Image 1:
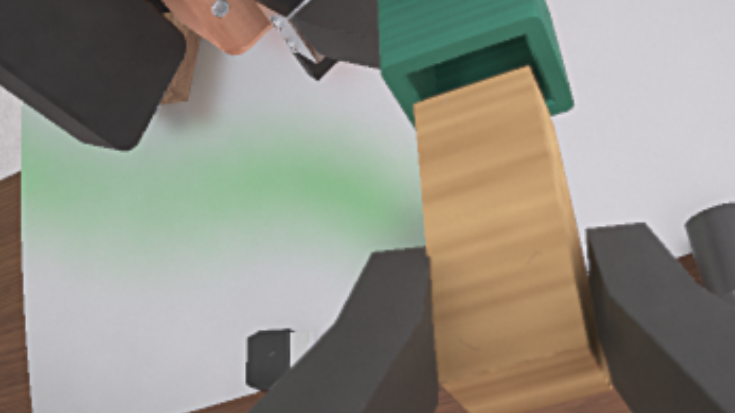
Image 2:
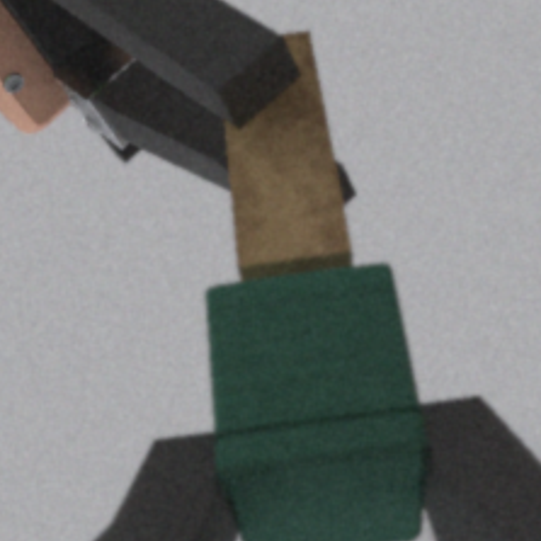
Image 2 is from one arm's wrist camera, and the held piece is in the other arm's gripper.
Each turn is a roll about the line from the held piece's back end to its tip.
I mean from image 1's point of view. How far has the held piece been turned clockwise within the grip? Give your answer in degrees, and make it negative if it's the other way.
-14.2
